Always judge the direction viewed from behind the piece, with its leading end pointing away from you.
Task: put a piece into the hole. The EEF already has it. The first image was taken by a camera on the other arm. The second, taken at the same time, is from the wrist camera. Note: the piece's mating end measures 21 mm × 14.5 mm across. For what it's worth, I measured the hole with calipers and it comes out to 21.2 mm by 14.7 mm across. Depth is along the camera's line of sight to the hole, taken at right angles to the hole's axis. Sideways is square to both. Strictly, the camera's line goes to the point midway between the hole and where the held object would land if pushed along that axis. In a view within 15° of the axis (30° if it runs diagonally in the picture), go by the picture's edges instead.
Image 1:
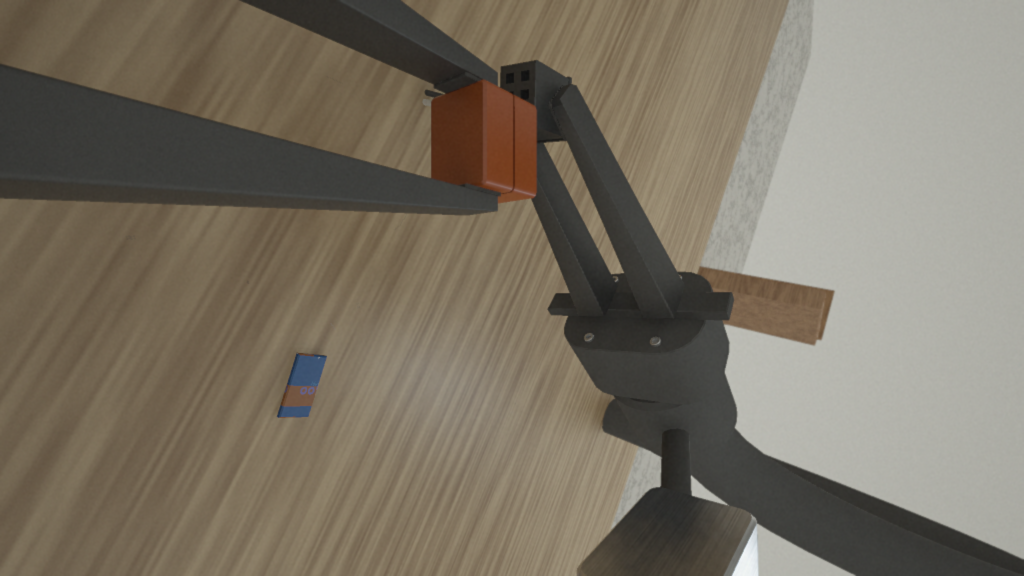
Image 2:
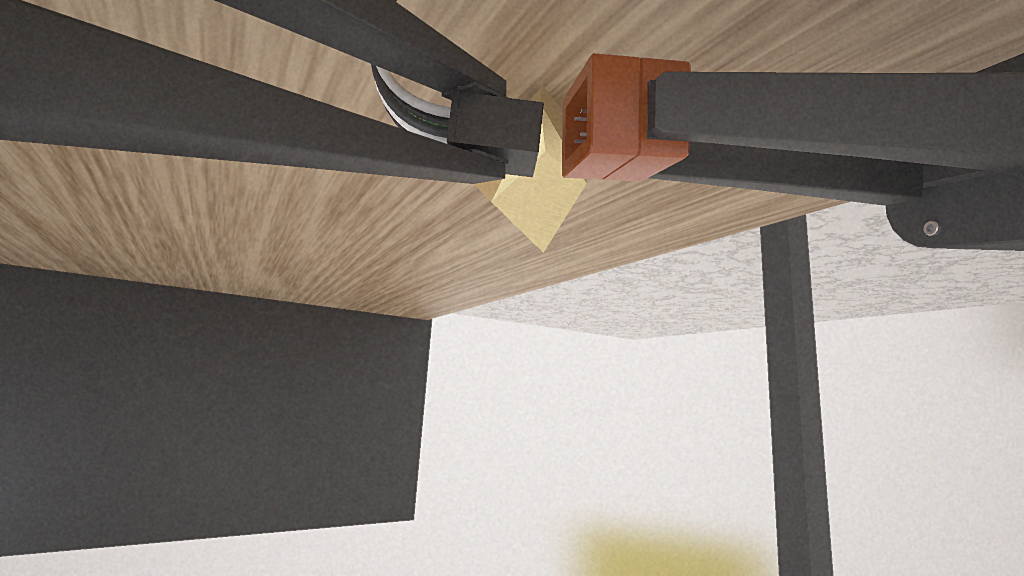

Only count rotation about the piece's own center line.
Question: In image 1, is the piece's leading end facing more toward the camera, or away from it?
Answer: Toward
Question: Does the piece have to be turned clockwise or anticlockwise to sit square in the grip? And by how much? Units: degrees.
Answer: 6° clockwise
